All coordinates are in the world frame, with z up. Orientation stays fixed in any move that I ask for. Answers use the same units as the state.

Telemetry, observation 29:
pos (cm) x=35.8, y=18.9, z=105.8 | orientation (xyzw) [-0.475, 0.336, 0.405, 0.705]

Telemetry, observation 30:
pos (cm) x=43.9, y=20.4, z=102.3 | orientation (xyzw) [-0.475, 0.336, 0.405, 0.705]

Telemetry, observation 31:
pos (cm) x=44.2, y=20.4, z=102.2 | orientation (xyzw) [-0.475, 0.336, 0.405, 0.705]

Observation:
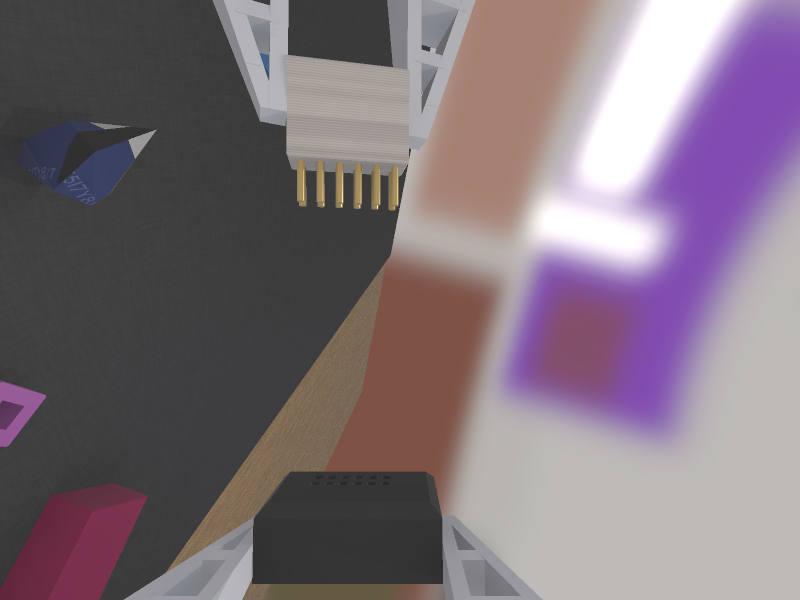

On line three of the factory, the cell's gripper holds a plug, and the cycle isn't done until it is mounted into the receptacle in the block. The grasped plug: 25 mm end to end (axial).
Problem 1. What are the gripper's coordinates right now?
x=44.2, y=20.4, z=102.2
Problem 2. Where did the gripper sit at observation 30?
x=43.9, y=20.4, z=102.3
